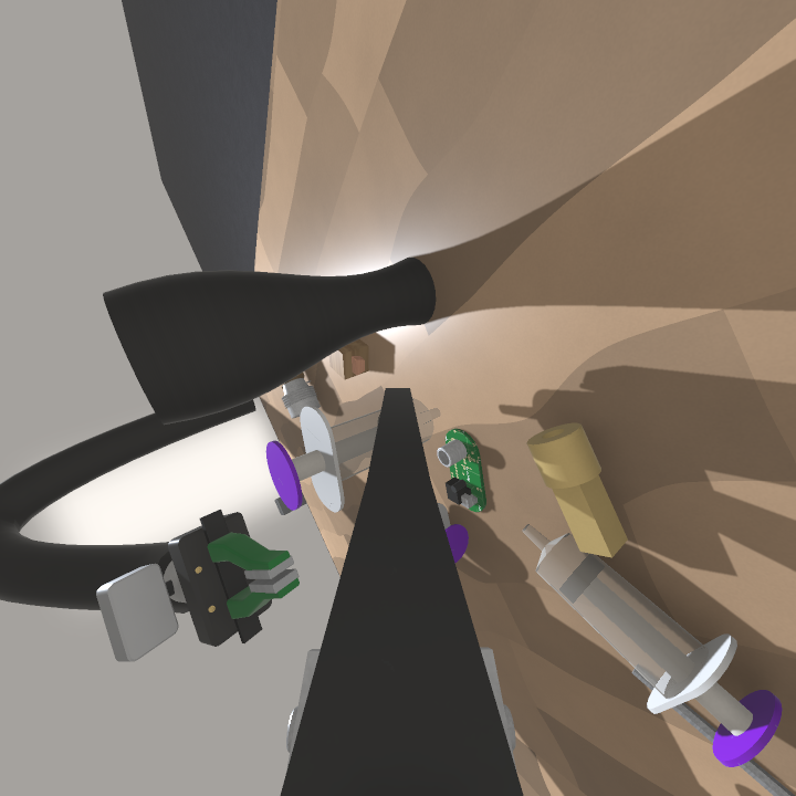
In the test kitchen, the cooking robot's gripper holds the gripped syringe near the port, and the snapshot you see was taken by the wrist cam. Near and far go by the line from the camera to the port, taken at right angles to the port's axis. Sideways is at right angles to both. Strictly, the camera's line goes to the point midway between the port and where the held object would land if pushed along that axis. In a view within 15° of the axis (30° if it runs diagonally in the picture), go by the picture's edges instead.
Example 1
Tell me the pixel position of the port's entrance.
(443, 457)

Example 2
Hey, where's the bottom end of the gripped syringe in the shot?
(437, 412)

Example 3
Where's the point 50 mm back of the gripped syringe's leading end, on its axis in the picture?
(350, 447)

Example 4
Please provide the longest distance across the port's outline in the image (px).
16 px

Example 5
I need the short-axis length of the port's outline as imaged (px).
8 px

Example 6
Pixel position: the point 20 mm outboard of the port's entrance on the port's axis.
(413, 475)

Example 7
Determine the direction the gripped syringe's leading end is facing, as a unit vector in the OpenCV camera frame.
[0.75, -0.26, 0.60]

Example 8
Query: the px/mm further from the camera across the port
1.0

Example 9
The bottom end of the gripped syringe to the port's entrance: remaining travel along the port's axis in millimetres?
1.8 mm

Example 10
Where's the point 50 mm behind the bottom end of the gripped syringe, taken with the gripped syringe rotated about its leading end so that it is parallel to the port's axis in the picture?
(347, 456)

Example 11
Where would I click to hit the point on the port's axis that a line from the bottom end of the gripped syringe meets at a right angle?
(441, 459)

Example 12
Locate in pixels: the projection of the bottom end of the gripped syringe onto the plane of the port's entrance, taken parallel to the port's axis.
(439, 411)

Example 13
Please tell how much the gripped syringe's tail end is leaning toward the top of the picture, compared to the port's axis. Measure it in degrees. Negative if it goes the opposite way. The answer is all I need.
2

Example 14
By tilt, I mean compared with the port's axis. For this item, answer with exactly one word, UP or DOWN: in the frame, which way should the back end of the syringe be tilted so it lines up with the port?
DOWN

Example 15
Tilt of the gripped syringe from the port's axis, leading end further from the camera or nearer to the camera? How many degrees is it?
further, 8°

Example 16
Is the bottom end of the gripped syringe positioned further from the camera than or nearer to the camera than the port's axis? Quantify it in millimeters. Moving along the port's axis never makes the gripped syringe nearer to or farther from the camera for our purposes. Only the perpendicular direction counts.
nearer, 17.7 mm
